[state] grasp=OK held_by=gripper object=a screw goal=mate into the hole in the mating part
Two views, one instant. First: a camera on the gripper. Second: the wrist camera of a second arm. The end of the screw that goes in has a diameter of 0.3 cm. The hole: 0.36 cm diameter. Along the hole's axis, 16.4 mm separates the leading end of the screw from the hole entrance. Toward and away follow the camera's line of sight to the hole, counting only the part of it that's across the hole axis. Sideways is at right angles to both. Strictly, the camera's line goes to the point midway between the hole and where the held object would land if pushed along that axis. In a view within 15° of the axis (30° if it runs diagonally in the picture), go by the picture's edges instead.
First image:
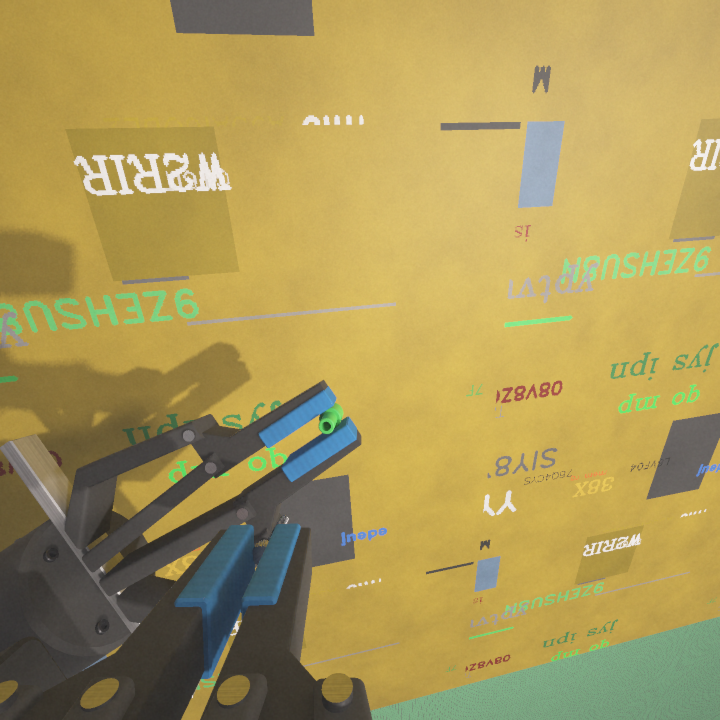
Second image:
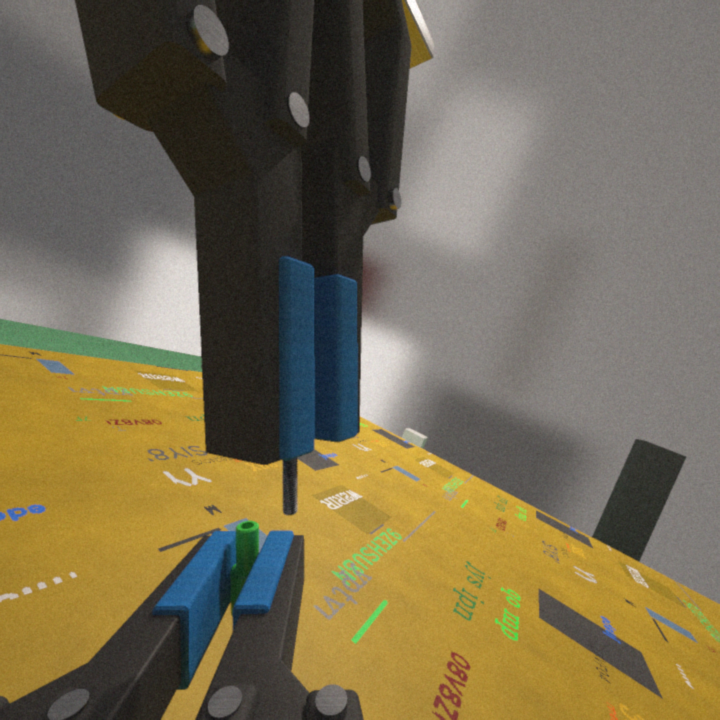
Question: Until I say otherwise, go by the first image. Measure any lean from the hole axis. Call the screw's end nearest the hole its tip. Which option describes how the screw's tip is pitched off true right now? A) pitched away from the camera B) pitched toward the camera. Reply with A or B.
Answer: B
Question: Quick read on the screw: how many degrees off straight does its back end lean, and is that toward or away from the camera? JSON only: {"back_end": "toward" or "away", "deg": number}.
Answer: {"back_end": "away", "deg": 9}
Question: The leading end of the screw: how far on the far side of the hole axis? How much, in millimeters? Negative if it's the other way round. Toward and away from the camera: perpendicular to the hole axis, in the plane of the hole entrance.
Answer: 30.0
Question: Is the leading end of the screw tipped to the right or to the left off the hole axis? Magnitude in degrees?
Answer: Right, 3 degrees
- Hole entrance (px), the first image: (326, 426)
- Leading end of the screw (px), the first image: (284, 518)
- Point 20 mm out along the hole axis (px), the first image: (317, 442)
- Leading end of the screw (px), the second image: (290, 511)
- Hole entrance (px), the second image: (247, 525)
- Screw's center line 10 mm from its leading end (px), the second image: (290, 465)
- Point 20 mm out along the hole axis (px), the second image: (246, 453)
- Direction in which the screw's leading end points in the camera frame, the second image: [-0.04, 0.98, 0.21]
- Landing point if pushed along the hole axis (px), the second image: (290, 590)
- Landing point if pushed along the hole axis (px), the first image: (295, 496)
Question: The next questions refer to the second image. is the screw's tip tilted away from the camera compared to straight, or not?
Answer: yes
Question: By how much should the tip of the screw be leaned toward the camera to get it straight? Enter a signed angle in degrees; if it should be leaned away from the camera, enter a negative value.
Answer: 9°
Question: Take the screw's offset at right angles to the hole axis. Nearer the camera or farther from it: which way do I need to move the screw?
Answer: Farther from it.
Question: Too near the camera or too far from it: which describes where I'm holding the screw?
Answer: Too near the camera.
